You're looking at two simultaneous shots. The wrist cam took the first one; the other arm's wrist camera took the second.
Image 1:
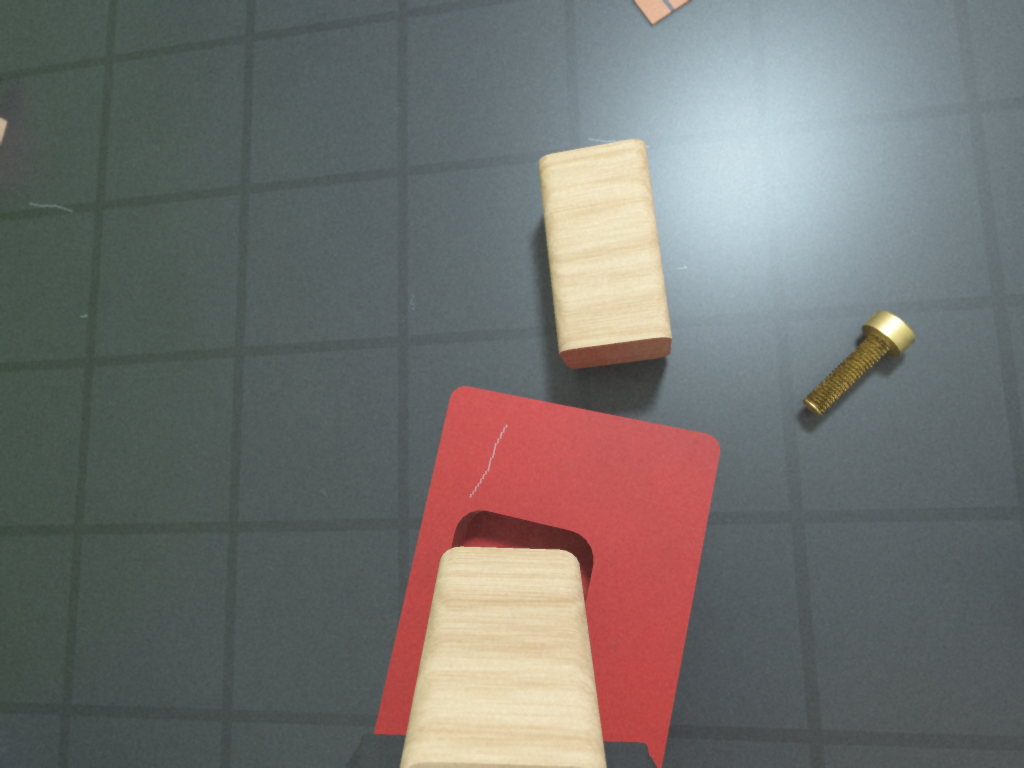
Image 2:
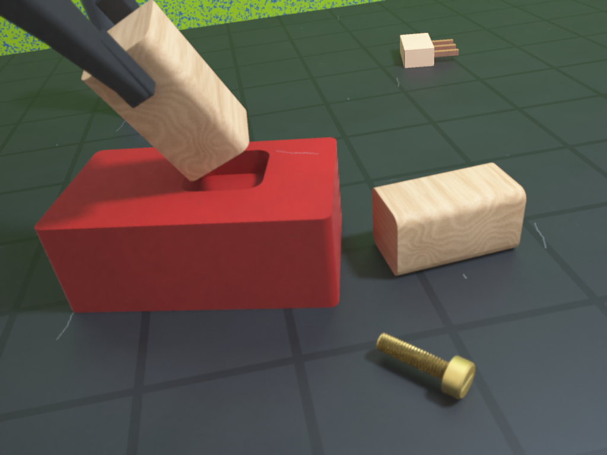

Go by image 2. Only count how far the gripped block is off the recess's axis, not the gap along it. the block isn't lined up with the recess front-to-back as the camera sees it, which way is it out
forward, toward the camera

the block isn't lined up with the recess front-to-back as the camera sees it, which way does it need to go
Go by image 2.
back, away from the camera

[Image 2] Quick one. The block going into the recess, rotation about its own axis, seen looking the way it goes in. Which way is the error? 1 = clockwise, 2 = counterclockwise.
2

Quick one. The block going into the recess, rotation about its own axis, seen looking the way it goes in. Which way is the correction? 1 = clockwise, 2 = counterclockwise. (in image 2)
1

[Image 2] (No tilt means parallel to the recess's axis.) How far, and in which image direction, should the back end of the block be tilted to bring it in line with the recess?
28.1° to the right

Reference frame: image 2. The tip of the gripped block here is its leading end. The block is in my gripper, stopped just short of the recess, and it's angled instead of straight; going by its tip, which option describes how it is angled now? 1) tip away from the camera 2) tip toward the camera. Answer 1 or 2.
1

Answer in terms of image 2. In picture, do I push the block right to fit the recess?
Yes

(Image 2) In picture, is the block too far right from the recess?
No
